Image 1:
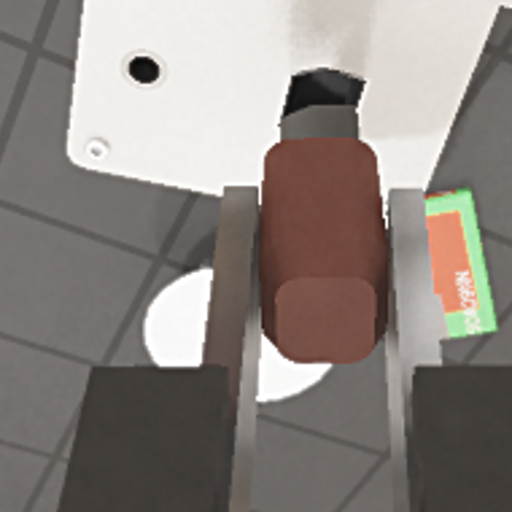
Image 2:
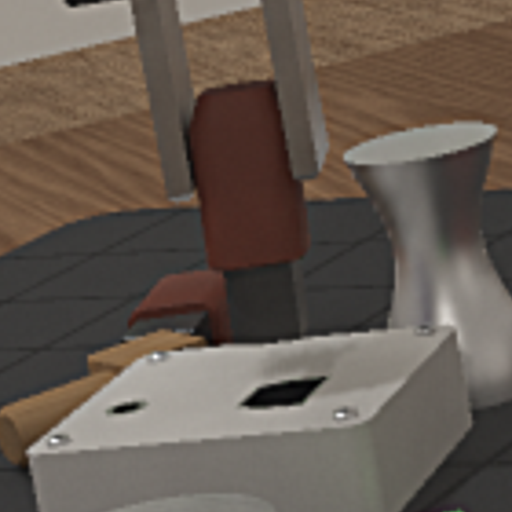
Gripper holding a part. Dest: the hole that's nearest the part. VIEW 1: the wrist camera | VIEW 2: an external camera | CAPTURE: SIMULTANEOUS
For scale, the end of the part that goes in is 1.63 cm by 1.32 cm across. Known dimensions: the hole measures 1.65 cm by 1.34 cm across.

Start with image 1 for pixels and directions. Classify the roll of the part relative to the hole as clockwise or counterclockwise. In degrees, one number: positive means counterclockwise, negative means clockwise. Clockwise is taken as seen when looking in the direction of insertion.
15

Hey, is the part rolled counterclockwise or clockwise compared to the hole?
Counterclockwise

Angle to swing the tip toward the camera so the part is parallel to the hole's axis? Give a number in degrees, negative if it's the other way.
5

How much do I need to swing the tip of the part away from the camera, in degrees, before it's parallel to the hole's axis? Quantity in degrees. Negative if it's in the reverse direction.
-5

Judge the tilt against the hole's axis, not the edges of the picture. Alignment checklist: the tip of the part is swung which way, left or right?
left
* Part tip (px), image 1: (318, 145)
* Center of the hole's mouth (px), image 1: (319, 109)
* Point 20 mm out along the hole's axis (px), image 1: (318, 174)
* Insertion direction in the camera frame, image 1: [-0.03, -0.66, 0.75]
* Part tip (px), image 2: (271, 336)
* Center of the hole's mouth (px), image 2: (282, 393)
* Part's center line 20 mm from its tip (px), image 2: (256, 232)
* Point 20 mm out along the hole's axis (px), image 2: (263, 292)
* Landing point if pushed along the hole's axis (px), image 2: (282, 393)
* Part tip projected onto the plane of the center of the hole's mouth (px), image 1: (319, 109)
